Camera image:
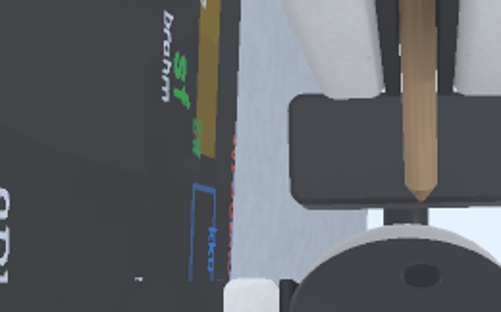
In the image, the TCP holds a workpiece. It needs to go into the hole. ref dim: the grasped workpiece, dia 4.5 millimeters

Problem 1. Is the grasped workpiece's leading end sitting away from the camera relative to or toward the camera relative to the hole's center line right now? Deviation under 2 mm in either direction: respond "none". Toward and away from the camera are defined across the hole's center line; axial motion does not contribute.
Away
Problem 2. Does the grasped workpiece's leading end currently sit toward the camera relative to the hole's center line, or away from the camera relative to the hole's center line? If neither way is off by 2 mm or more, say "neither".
Away
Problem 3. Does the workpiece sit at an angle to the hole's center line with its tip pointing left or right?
Right
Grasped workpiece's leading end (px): (421, 199)
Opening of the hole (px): (421, 274)
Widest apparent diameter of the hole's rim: 40 px
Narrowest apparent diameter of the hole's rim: 24 px
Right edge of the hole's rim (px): (441, 274)
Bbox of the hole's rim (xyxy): [402, 262, 441, 286]
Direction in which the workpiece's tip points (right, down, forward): [0.02, 0.75, 0.66]
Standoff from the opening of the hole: 11 mm
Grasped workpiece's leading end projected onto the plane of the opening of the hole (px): (420, 263)
